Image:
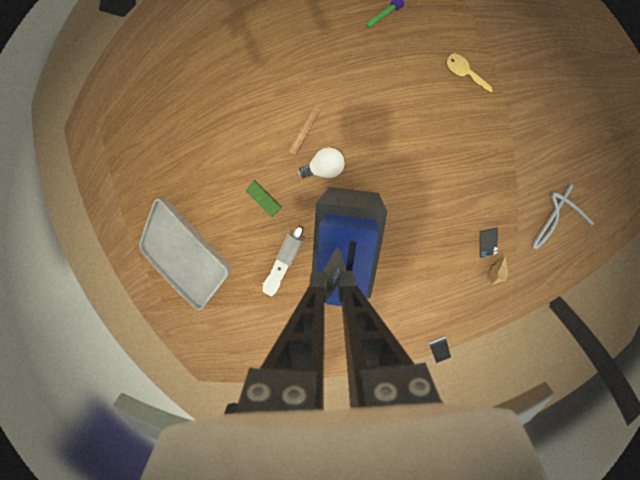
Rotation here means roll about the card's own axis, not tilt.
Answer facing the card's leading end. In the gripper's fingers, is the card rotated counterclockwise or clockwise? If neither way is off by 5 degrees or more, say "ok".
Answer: counterclockwise
